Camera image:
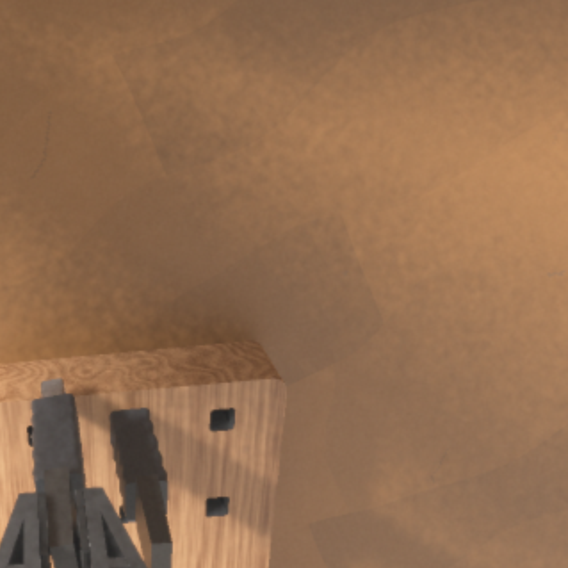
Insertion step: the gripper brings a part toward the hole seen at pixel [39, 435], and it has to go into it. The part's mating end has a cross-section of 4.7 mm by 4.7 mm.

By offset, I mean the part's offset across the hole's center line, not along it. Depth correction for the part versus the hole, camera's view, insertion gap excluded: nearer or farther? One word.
farther
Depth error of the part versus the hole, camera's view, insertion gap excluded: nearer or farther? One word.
nearer
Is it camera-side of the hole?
Yes.
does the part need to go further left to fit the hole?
yes
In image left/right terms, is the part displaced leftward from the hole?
No
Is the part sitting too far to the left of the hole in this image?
No
